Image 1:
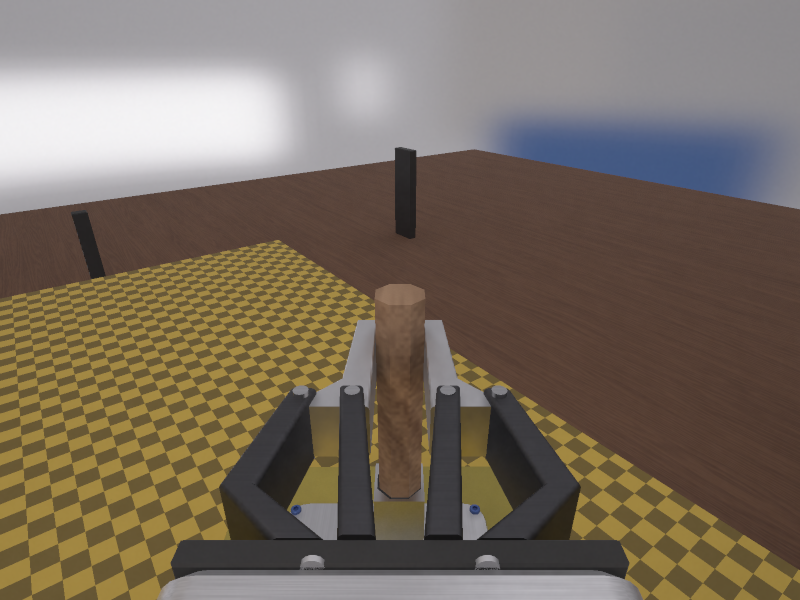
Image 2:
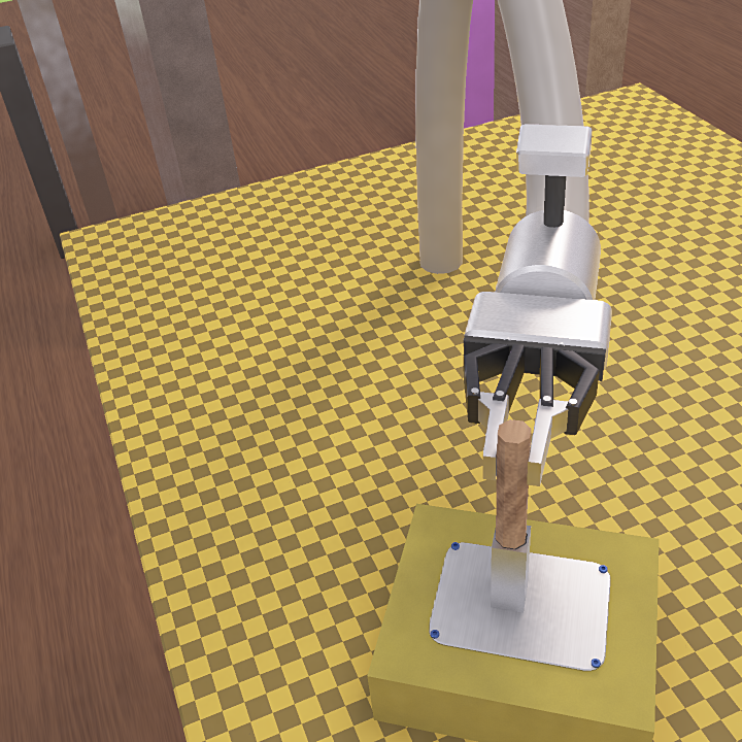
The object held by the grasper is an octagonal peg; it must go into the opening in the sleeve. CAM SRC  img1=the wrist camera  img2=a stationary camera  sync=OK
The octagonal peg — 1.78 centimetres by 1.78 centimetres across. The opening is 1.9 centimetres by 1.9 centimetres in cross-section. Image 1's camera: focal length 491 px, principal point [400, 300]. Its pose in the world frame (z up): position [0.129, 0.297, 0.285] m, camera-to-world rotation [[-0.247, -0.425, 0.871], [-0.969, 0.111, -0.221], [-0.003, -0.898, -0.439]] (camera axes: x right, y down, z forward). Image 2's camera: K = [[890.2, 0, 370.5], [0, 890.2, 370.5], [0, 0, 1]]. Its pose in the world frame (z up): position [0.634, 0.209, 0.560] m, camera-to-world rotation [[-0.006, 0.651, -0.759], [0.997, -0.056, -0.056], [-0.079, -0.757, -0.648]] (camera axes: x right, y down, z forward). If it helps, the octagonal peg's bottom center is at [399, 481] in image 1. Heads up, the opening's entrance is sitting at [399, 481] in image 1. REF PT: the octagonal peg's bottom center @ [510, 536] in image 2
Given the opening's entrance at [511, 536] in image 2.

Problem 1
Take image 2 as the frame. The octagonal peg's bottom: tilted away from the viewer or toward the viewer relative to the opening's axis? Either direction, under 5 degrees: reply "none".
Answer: none
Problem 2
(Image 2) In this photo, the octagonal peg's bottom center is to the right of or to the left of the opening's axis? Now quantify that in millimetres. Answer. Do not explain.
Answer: Left, 0.3 mm
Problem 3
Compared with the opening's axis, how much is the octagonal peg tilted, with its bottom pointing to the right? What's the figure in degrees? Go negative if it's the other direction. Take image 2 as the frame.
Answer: 0
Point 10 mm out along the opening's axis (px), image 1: [399, 464]
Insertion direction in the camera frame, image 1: [0.00, 0.90, 0.44]
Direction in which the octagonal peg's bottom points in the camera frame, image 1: [0.00, 0.90, 0.44]
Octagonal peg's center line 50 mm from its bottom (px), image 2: [512, 481]
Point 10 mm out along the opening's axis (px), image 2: [511, 526]
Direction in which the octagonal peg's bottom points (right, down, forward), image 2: [0.08, 0.76, 0.65]
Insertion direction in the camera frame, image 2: [0.08, 0.76, 0.65]
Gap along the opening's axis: 0.2 mm
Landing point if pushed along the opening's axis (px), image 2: [510, 536]
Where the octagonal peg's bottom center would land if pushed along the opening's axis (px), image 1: [400, 481]
